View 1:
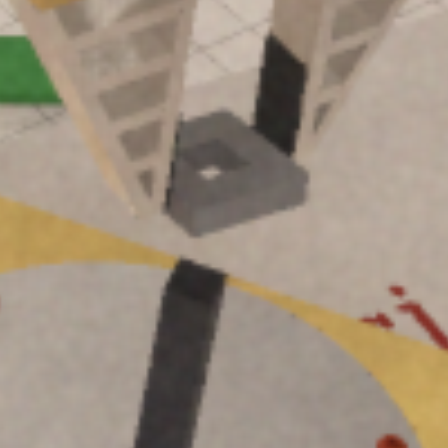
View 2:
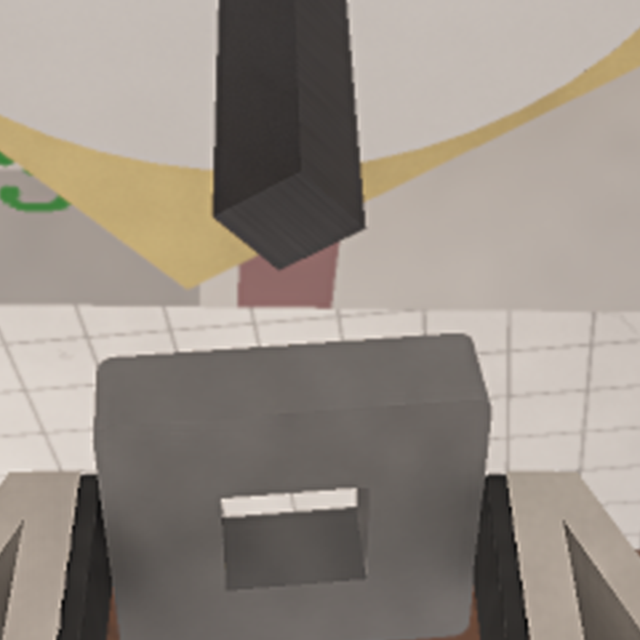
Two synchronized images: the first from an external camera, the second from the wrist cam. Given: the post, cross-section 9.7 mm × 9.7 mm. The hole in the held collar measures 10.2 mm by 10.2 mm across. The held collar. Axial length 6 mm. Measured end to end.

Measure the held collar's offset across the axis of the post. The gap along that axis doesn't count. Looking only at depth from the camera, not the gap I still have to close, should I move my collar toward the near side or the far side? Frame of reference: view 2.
Toward the far side.

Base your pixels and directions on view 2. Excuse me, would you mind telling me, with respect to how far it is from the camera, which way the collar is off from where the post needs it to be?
Too near the camera

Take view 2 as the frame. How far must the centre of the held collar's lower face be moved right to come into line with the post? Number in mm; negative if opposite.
+0.6

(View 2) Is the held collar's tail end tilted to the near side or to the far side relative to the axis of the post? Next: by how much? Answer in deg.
10 degrees to the near side

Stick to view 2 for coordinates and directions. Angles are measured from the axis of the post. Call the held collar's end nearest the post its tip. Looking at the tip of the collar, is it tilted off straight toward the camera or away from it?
Away
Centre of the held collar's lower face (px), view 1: x=209, y=186
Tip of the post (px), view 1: x=195, y=281
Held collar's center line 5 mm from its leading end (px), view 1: x=211, y=164
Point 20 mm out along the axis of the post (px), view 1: x=211, y=204
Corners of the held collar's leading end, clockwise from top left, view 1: x=111, y=169, x=223, y=136, x=308, y=204, x=193, y=240
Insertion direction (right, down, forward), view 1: [-0.08, 0.79, 0.61]
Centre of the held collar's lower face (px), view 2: x=288, y=467
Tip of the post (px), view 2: x=289, y=223
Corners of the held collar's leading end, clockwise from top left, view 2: x=94, y=355, x=474, y=328, x=452, y=562, x=125, y=589
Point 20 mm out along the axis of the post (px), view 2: x=295, y=424
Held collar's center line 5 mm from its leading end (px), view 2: x=294, y=524
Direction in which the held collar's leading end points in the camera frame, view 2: [-0.09, -0.54, 0.83]
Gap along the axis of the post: 24.1 mm
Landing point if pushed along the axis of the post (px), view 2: x=282, y=217
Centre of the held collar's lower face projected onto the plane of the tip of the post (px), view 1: x=190, y=279

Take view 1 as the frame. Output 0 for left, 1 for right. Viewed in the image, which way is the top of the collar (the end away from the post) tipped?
0

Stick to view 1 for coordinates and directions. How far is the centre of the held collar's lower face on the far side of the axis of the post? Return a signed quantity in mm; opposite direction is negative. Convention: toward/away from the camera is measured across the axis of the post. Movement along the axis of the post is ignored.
+0.2
